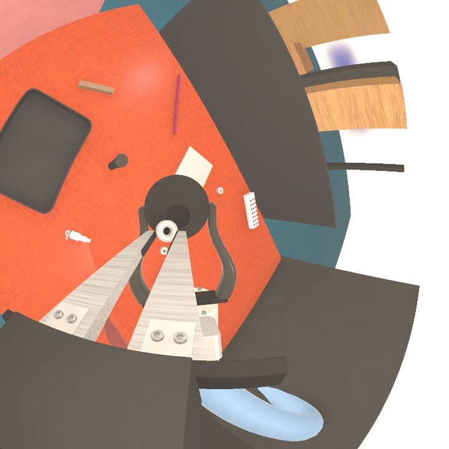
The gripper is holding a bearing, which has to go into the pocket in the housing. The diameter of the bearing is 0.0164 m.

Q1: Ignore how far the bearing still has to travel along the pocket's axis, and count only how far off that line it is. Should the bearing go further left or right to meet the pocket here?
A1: right

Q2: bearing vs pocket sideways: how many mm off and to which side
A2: 9.7 mm, left

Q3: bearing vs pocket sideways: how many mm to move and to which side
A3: 9.7 mm, right

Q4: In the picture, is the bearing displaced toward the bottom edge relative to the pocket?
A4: Yes
